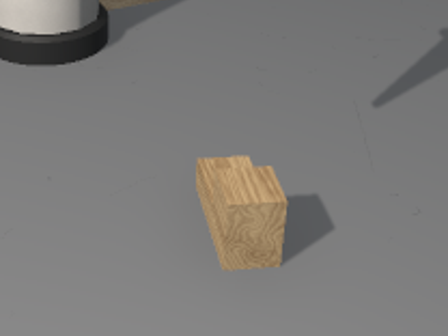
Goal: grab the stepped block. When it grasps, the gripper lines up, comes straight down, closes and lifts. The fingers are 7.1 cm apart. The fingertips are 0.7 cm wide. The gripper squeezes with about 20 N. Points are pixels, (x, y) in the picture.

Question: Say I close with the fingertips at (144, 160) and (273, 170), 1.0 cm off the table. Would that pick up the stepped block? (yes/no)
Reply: no
